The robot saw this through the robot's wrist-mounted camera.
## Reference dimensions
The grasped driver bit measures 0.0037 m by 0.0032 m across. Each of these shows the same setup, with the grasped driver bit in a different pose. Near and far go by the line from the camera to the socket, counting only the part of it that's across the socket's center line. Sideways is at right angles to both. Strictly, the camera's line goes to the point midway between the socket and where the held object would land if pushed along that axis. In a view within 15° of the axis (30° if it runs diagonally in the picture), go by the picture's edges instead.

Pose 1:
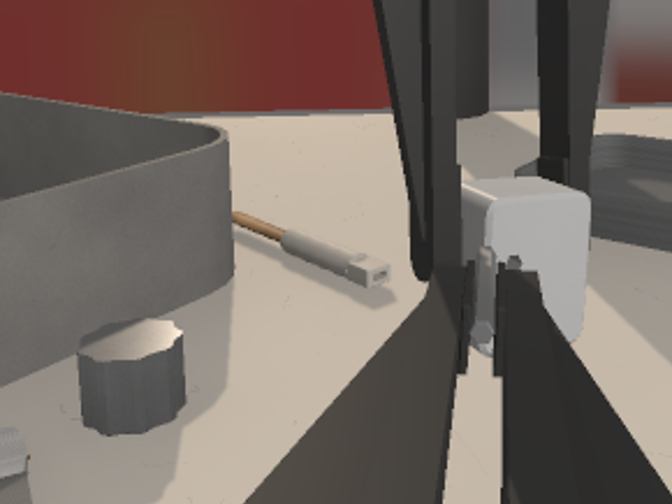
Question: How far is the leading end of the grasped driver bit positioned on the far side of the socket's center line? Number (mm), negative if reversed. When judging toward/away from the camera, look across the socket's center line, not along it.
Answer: -7.2
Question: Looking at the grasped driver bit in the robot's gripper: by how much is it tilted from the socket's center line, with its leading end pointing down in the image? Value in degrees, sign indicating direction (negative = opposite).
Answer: -14.4
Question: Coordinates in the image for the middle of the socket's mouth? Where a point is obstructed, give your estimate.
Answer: [512, 265]
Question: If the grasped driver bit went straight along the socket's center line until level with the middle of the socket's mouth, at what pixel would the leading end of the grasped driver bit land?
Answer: [483, 253]
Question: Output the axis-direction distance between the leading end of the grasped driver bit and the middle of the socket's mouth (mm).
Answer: 1.0

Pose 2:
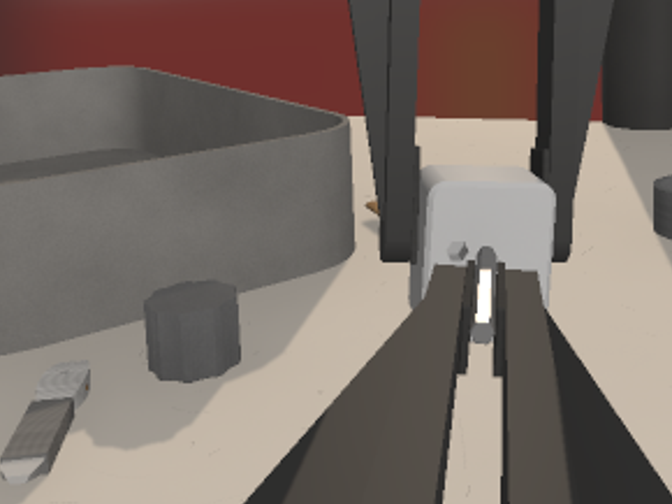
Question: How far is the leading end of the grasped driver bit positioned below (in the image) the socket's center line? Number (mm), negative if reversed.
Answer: +0.3
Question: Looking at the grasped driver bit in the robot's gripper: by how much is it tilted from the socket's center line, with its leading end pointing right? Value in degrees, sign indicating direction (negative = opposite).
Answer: +14.0
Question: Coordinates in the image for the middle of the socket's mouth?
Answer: [457, 251]
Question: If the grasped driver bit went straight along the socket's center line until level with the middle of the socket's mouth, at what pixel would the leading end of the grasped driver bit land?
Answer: [484, 251]
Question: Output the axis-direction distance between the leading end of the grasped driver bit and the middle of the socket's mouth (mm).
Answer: 2.2

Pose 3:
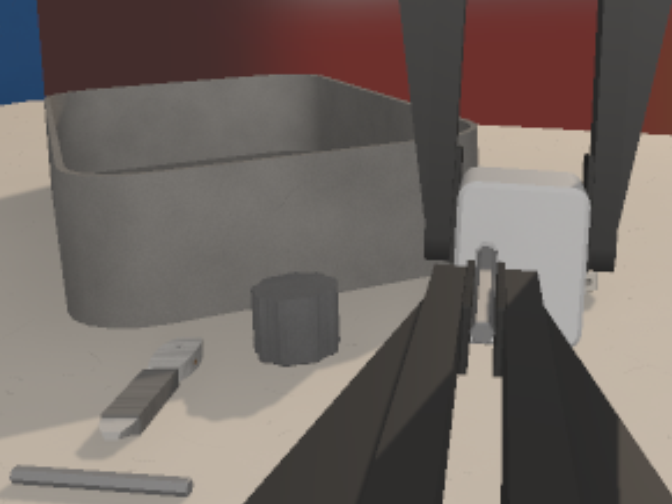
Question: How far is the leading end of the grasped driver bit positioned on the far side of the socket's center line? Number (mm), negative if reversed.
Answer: 0.0
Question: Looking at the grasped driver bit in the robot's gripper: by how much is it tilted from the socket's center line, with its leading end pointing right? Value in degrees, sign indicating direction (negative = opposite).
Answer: 0.0
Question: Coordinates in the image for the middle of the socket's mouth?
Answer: [486, 252]
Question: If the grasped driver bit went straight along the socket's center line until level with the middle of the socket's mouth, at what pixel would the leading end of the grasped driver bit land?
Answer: [486, 252]
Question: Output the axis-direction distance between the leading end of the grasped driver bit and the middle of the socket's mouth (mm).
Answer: 1.9

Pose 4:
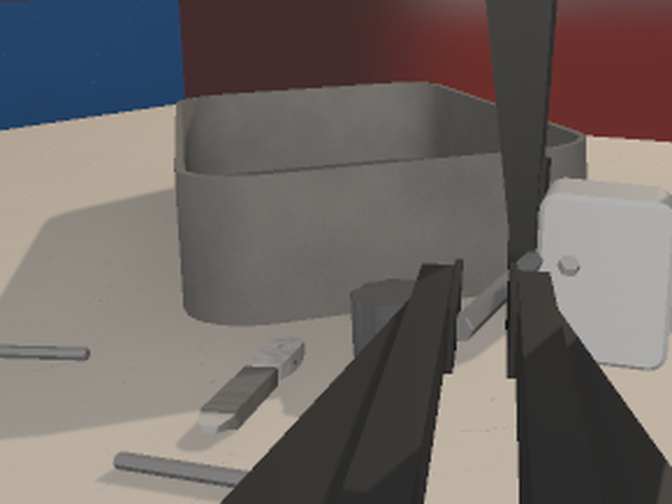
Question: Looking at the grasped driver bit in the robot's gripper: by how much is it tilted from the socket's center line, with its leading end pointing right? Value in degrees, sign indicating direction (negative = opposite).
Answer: +8.3
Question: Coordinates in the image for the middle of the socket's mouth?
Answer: [568, 265]
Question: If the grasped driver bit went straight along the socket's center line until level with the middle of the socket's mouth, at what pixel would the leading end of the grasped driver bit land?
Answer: [534, 259]
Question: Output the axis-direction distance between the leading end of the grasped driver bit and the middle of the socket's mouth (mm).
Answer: 0.4

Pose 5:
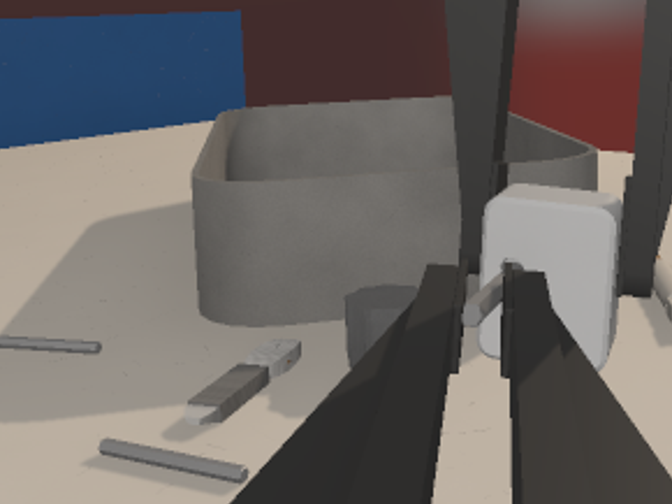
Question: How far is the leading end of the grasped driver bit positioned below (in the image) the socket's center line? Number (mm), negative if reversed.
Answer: +0.1
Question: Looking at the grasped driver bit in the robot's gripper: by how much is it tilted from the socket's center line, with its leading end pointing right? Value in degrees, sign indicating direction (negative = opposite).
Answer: -3.0
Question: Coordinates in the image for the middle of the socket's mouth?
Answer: [511, 267]
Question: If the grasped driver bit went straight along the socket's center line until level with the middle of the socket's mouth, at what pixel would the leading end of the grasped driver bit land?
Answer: [518, 268]
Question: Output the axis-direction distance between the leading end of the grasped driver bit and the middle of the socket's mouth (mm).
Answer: 1.8

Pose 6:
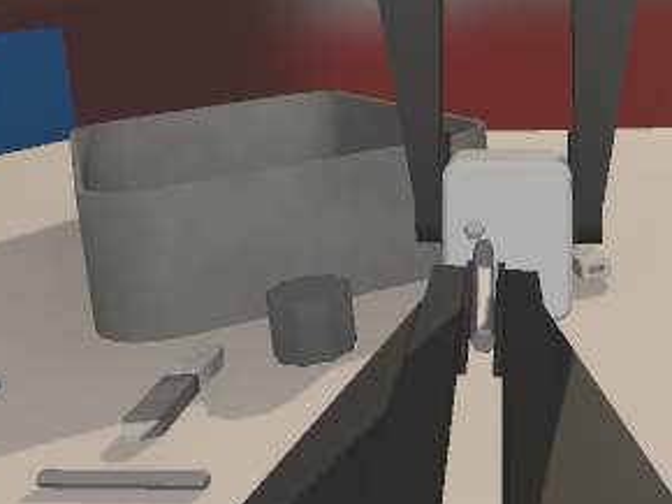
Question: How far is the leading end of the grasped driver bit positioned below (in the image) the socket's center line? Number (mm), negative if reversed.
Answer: +1.7
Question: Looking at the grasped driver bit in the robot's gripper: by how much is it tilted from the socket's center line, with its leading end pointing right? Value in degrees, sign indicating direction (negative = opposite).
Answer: -2.9
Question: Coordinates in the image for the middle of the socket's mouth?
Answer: [474, 229]
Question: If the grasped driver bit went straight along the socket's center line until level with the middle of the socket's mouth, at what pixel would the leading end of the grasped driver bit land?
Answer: [485, 238]
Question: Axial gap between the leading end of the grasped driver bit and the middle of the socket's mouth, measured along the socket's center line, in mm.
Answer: Hard to tell from nearly end-on: probably 0 to 17 mm. A side view would settle it.

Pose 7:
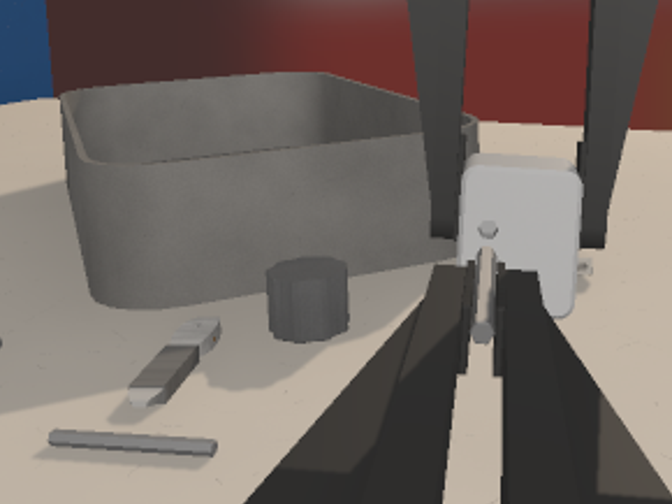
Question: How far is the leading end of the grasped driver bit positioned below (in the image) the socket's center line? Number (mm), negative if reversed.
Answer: 0.0
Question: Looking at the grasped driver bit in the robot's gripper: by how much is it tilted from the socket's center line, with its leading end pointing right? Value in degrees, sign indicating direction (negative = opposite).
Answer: 0.0
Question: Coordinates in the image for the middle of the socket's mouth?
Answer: [488, 229]
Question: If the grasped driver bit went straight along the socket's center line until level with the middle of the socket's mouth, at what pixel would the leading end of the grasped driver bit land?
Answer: [488, 229]
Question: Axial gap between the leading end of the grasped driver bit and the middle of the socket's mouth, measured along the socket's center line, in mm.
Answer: Hard to tell from nearly end-on: probably 10 to 30 mm. A side view would settle it.

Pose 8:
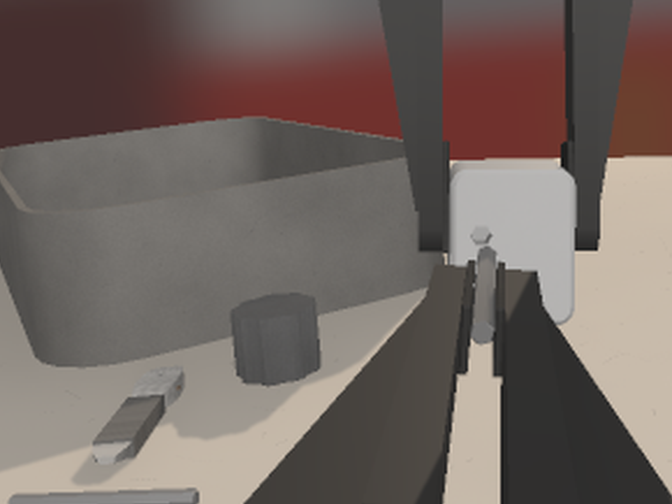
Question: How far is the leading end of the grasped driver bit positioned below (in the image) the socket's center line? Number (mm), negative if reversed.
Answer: +1.3
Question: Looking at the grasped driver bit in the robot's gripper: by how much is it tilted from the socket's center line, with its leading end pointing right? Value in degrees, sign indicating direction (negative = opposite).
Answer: +5.1
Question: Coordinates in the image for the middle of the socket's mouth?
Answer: [481, 235]
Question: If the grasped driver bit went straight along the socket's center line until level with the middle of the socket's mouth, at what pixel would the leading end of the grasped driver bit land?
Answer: [482, 242]
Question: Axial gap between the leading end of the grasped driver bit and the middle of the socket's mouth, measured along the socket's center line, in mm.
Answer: Hard to tell from nearly end-on: probably 3 to 22 mm. A side view would settle it.
